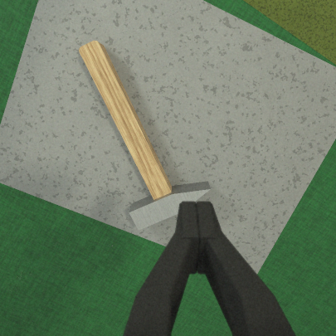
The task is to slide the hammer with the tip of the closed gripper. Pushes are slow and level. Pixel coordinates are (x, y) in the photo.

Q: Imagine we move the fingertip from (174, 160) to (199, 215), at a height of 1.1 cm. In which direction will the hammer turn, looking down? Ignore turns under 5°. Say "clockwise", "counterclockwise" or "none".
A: clockwise

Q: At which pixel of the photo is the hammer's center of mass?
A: (161, 195)

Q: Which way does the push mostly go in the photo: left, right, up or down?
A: down
